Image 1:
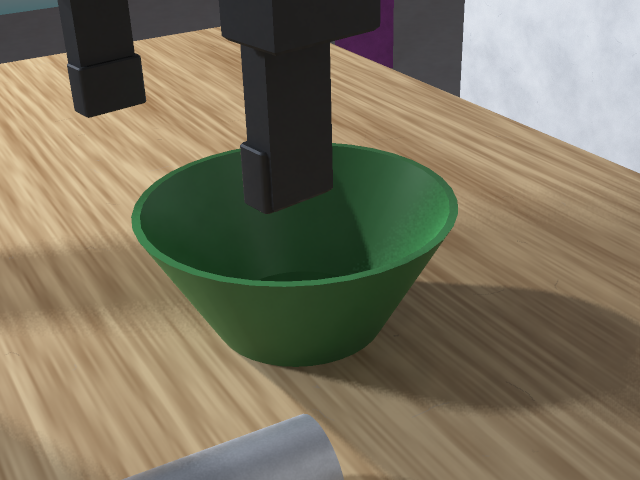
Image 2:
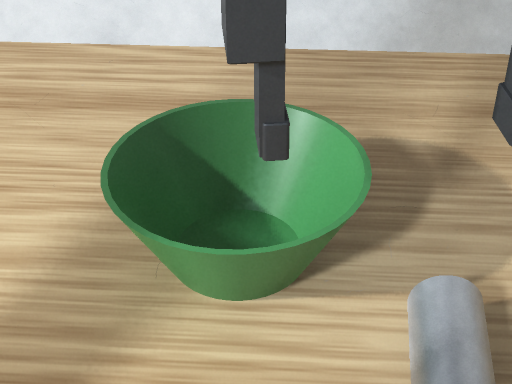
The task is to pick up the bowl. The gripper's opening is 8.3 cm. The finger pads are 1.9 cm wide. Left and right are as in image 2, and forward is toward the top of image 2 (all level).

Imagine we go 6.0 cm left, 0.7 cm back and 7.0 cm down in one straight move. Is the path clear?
Yes
